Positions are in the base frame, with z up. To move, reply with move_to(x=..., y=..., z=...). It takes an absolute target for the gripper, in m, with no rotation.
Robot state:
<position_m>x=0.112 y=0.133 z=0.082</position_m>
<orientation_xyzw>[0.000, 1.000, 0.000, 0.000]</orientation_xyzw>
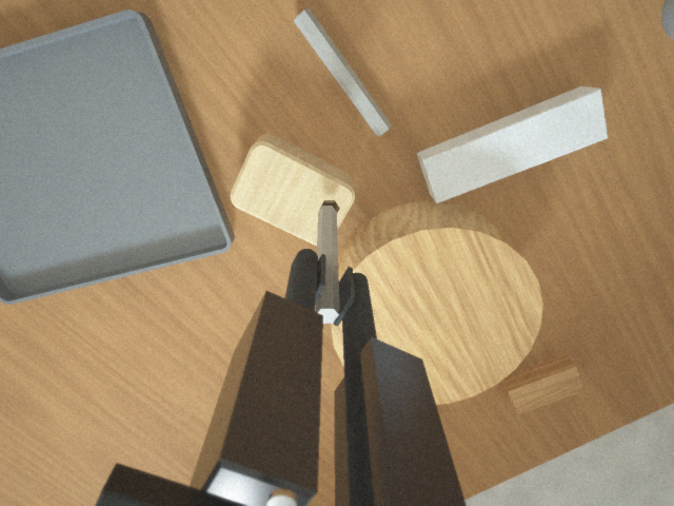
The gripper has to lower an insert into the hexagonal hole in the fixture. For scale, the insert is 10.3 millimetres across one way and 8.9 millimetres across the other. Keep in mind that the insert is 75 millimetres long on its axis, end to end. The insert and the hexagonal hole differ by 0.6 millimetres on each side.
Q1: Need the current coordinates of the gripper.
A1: x=0.112 y=0.133 z=0.082
